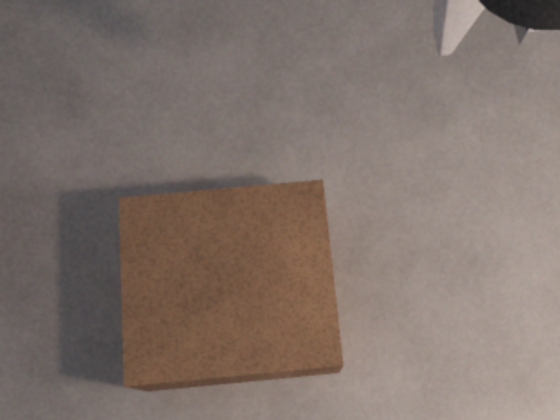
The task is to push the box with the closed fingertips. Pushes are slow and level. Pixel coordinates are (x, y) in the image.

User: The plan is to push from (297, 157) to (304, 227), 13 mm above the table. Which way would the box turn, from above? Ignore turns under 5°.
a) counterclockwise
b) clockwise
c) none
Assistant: b
